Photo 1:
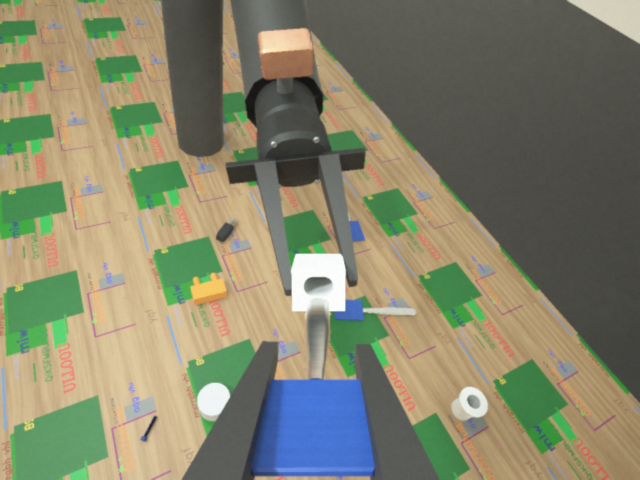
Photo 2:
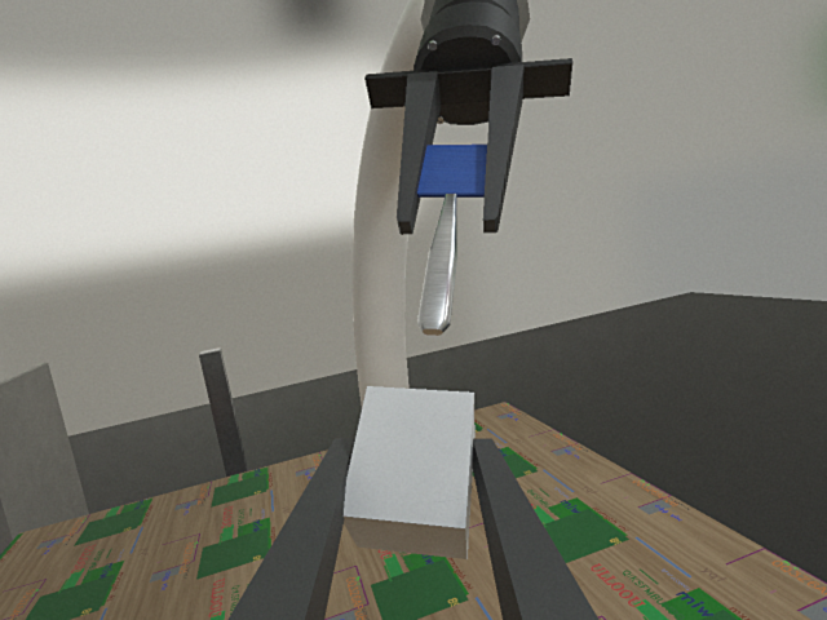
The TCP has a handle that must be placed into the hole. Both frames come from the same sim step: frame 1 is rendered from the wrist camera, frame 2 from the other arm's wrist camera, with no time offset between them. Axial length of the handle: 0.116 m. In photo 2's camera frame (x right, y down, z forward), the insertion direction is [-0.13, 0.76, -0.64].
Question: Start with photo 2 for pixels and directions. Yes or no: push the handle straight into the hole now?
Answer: Yes. It's lined up and straight, so push it straight in.
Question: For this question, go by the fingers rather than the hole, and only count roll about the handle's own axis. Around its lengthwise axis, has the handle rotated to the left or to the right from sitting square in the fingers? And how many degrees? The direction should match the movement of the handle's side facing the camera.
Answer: right, 2°
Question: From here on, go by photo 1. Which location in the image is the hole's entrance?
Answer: [318, 286]
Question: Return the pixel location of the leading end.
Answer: [317, 301]
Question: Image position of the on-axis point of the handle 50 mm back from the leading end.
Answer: [316, 345]
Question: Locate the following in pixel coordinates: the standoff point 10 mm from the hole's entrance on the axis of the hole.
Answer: [318, 292]
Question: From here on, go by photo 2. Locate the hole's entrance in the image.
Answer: [423, 407]
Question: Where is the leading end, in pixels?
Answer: [432, 332]
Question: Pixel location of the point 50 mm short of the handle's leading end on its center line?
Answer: [445, 236]
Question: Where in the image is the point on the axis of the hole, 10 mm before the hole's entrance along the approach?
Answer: [426, 380]
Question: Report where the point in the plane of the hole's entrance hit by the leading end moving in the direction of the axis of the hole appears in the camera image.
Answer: [422, 405]
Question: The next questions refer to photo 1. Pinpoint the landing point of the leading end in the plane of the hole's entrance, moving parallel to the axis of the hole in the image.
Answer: [318, 284]
